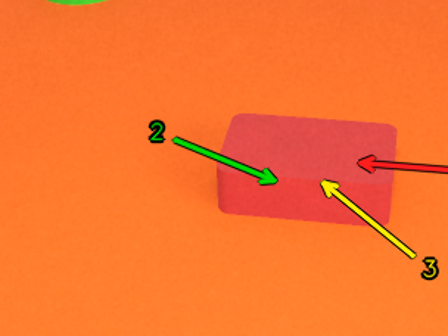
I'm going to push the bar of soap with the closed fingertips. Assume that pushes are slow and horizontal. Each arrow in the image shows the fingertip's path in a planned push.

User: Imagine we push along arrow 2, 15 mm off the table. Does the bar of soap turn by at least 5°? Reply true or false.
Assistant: true
